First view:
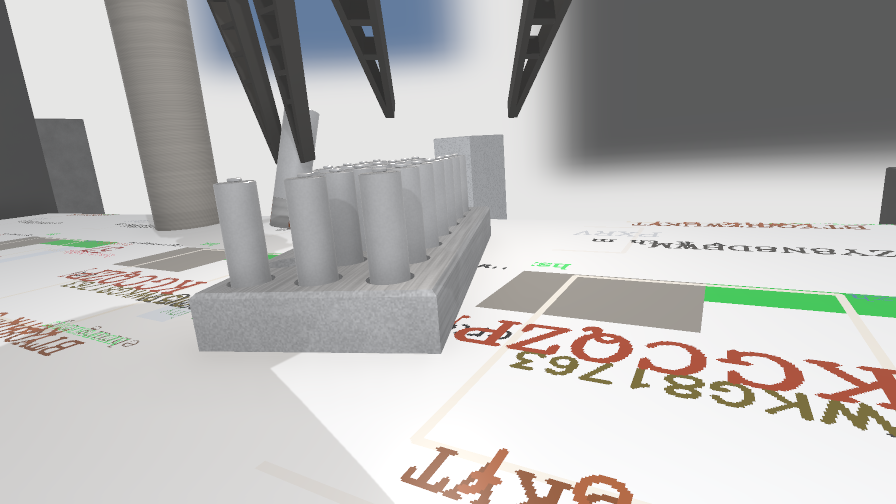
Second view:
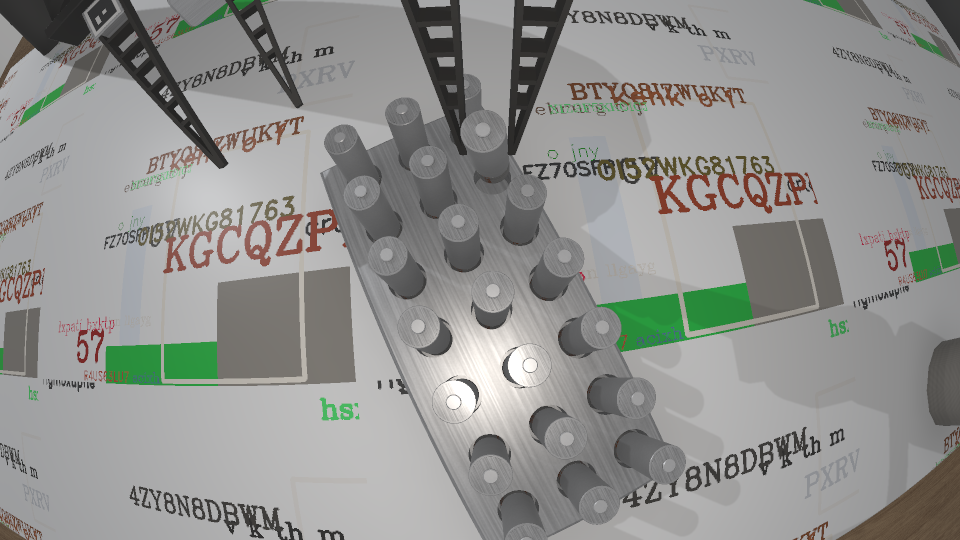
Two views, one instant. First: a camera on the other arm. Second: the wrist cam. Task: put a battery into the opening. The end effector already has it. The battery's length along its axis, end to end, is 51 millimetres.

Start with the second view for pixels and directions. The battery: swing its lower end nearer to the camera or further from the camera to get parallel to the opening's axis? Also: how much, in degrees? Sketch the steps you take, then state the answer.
If it were straight, the battery would be seen about 29° from end-on
It's seen about 14° from end-on
Its rear end leans 29 - 14 = 15° nearer to the camera, so its lower end points further from the camera
Answer: nearer, 15°
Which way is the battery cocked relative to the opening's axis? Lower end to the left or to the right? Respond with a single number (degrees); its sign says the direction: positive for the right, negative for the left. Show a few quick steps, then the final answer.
Lower end at [492, 167]
50 mm back along its center line: [483, 130]
If it were straight, that would be at [494, 94]
The difference has a component of 10.5 px to the left
At about 3.2 px/mm, that's 10.5 / 3.2 = 3.3 mm
Its rear end leans asin(3.3 / 50) = 4° that way, so its lower end points to the right
Answer: +4
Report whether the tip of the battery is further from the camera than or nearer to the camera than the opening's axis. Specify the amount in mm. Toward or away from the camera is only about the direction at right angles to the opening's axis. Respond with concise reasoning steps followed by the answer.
The second view: lower end at [492, 167], opening at [492, 177]
The first view: lower end at [287, 228], opening at [287, 262]
Let g be the gap along the axis, d the offset away from the second view's camera, and s the offset to the right in the second view
s ≈ 0.1 mm
In the second view it looks 4.4 mm out along the axis: 0.46 g + 0.89 d = 4.4
In the first view it looks 14.6 mm out along the axis: 0.98 g - 0.11 d + 0.17 s = 14.6
Solving: g = 14.6 mm, d = -2.6 mm
Answer: nearer, 2.6 mm
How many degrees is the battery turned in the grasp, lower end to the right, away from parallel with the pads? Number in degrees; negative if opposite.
+4
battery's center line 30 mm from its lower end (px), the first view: [296, 157]
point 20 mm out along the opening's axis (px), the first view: [280, 216]
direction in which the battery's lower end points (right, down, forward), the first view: [-0.14, 0.99, 0.05]
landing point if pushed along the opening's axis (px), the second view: [492, 182]
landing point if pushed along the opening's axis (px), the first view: [292, 261]
